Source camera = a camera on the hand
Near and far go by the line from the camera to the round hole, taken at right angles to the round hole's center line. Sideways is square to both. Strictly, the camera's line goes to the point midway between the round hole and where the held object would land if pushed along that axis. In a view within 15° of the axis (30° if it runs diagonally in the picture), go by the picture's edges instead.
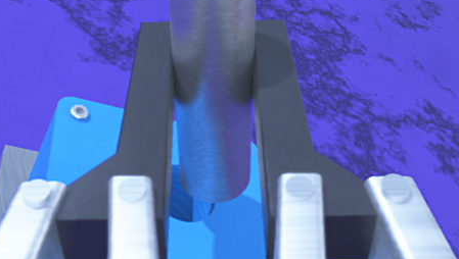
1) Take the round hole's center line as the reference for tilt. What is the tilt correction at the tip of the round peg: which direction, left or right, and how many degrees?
Left, 21.2°
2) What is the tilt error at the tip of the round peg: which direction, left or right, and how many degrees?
Right, 21.2°
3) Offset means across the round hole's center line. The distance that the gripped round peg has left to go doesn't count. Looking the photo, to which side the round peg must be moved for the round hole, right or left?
Left
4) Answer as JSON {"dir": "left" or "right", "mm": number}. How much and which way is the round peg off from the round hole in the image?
{"dir": "right", "mm": 4}
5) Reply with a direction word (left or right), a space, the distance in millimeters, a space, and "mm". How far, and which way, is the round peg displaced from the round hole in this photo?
right 4 mm
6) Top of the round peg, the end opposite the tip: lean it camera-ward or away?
Away
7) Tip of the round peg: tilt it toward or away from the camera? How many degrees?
Toward, 9.9°
